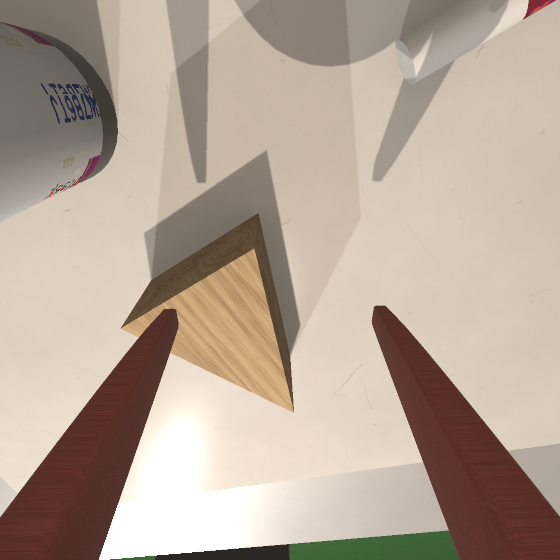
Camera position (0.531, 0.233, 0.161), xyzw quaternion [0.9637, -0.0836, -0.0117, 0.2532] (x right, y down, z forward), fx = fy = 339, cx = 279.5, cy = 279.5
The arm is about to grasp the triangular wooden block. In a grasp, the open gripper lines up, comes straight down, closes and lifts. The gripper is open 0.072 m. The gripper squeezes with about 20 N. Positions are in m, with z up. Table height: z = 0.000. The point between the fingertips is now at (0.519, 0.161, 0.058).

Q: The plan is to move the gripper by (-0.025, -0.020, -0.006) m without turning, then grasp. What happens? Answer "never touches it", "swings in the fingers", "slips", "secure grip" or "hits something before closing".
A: never touches it
